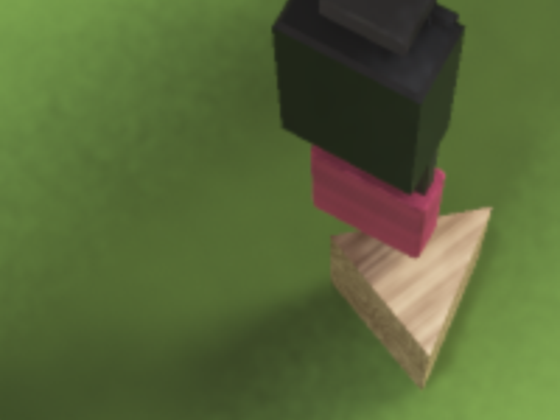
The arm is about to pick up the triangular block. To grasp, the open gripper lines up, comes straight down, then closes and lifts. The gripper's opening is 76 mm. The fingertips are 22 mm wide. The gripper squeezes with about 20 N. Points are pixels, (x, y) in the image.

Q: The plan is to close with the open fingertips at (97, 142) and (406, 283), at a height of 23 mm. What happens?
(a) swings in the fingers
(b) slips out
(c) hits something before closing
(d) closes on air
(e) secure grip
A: c
